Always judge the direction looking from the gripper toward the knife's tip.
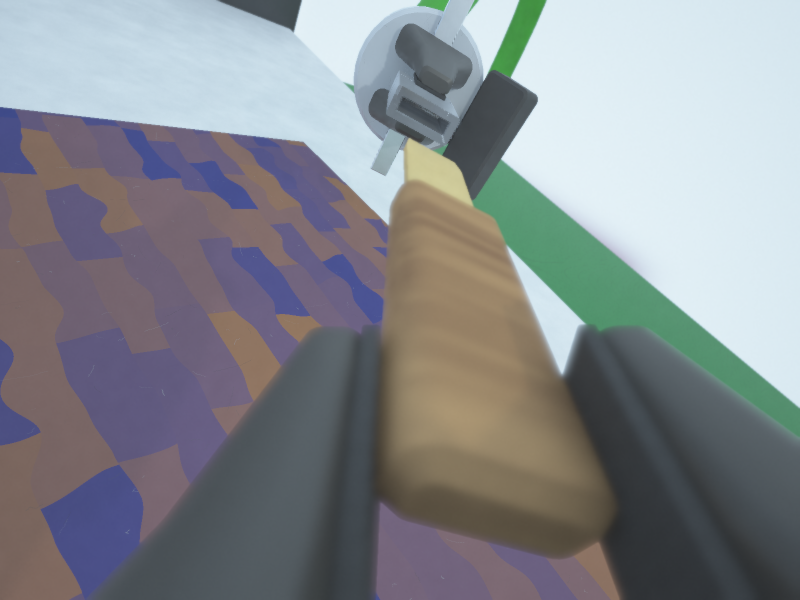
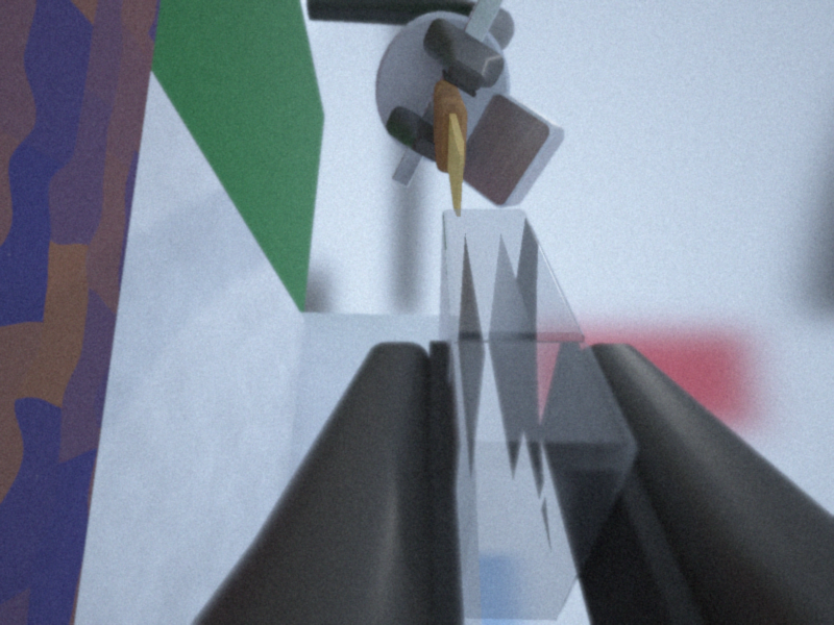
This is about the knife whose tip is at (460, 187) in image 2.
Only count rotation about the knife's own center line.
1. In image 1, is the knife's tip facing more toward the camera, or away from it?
away
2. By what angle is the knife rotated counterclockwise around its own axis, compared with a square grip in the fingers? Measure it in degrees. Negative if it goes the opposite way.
-28
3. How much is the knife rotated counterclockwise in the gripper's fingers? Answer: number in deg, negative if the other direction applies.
-28
